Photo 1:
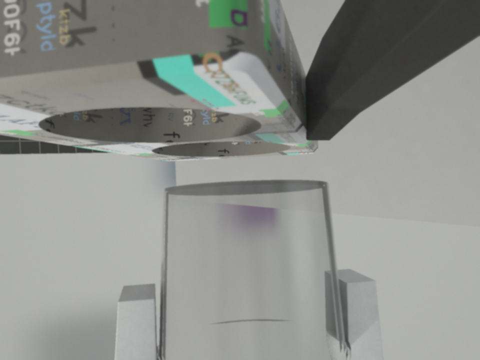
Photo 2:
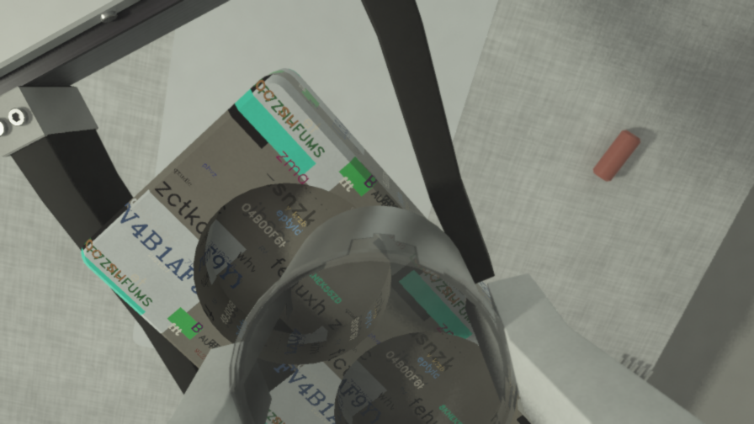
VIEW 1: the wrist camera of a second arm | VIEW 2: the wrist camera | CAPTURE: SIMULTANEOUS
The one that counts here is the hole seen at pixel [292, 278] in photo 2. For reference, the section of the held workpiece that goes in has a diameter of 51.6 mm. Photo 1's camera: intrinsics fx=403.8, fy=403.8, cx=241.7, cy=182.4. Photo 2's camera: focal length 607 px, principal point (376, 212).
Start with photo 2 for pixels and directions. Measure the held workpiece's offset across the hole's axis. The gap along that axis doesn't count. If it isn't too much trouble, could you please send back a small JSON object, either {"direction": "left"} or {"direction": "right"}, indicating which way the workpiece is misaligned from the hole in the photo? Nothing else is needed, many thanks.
{"direction": "right"}
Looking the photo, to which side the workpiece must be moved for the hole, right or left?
Left
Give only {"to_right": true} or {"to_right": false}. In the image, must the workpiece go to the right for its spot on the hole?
{"to_right": false}
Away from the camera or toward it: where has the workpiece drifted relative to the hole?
Toward it
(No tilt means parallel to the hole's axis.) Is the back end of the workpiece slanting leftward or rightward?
It slants leftward.
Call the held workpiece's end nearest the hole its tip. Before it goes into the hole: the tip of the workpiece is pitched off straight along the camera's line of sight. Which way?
Away from the lens
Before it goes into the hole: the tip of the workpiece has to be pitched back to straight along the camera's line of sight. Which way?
Toward the lens
